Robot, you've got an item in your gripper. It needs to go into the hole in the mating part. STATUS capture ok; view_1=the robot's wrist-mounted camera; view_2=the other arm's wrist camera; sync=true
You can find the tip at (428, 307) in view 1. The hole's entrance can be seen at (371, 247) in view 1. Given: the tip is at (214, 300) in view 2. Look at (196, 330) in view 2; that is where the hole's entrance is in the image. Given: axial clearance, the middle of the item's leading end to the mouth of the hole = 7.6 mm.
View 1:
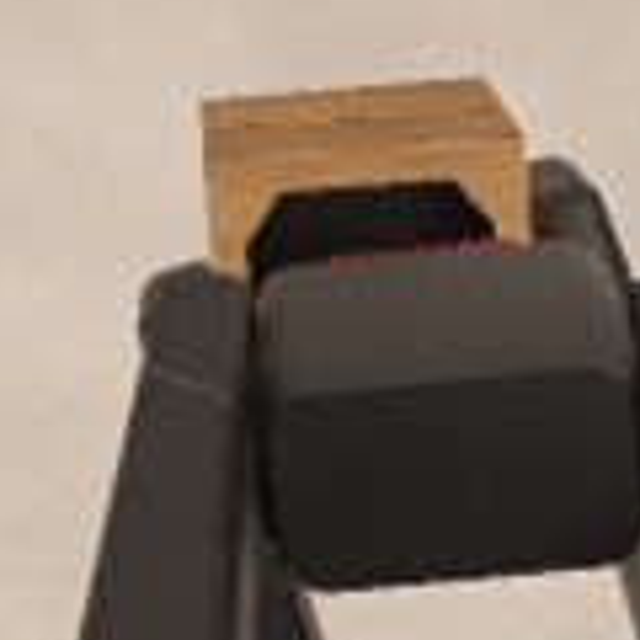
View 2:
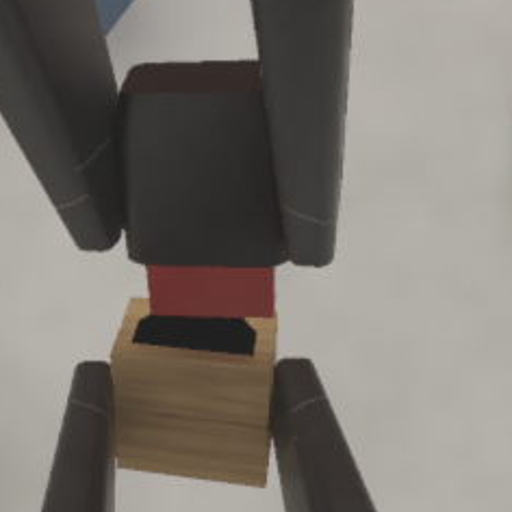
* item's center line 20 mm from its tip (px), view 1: (442, 397)
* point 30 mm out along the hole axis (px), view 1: (411, 378)
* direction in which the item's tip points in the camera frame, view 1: [0.07, -0.05, 1.00]
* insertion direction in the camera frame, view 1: [0.01, -0.06, 1.00]
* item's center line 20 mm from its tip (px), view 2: (206, 177)
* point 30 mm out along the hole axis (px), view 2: (194, 153)
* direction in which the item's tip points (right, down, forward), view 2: [0.10, 0.90, 0.43]
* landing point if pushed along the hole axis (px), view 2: (214, 342)
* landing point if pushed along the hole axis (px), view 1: (417, 277)
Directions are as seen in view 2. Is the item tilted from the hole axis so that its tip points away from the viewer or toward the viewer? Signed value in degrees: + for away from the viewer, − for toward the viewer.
-1
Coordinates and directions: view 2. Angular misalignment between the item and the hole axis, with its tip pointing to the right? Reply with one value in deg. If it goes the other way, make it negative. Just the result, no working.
3
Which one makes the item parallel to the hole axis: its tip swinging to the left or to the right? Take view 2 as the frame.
left
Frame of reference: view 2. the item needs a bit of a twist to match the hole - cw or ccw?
cw
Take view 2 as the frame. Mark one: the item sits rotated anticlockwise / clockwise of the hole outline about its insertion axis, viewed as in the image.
anticlockwise
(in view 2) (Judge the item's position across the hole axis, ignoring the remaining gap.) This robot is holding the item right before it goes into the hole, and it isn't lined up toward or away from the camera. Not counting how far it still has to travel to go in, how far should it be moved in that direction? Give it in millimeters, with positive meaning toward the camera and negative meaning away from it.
-2.9 mm
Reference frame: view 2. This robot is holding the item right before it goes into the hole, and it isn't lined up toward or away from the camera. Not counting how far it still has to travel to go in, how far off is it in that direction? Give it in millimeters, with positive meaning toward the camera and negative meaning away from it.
+2.9 mm
